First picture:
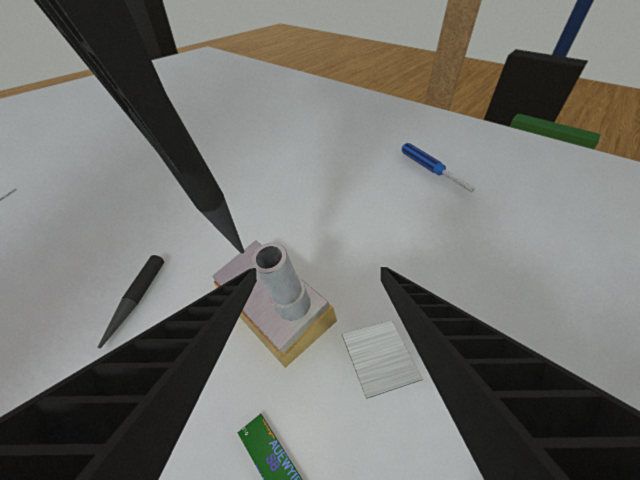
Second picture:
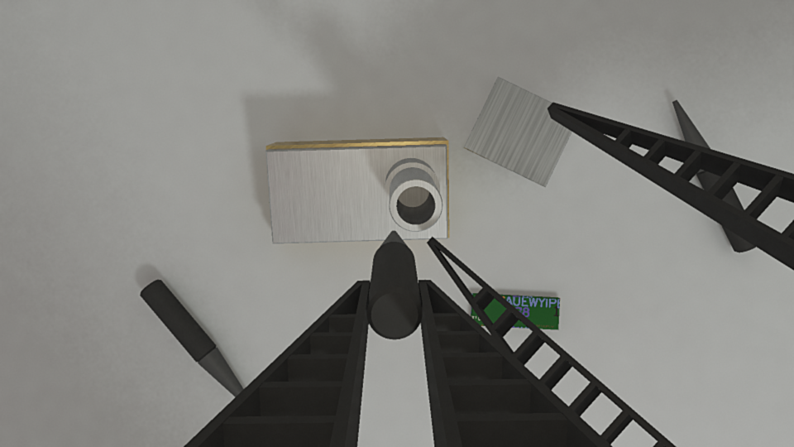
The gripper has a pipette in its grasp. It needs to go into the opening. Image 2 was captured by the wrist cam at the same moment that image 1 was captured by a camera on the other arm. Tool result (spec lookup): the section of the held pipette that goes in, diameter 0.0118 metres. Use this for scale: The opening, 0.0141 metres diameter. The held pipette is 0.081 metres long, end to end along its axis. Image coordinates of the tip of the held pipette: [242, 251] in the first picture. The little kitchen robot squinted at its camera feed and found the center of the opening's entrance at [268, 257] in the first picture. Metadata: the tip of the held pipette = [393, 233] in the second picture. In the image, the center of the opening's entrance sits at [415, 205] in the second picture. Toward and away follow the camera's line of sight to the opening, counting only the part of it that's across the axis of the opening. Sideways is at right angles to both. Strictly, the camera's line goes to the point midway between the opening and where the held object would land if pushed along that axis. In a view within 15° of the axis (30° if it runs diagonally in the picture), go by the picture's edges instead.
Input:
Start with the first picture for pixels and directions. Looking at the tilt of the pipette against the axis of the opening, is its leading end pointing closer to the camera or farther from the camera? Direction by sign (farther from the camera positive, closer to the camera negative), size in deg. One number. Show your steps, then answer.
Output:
If it were straight, the pipette would be seen about 41° from end-on
It's seen about 41° from end-on
Its rear end leans 41 - 41 = 0°
Final answer: 0
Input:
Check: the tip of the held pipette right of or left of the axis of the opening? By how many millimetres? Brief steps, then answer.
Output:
Leading end at [242, 251], opening at [268, 257]
Gap along the axis ≈ 7.0 mm
Pushed straight in, it lands at [247, 259]
Its miss has a component of 19.9 px left
Scale that way ≈ 1.95 px/mm
Offset = 19.9 / 1.95 = 10.2 mm
Final answer: Left, 10.2 mm
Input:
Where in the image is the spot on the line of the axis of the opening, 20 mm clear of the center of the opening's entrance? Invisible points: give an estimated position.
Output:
[256, 234]
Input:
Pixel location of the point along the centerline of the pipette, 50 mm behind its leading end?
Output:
[195, 178]
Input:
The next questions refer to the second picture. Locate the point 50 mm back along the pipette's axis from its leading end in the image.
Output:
[394, 274]
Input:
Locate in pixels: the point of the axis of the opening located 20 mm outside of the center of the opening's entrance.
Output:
[418, 216]
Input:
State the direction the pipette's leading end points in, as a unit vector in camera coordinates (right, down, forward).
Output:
[-0.01, -0.21, 0.98]
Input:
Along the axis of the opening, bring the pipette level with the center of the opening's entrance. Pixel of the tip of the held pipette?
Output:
[393, 229]
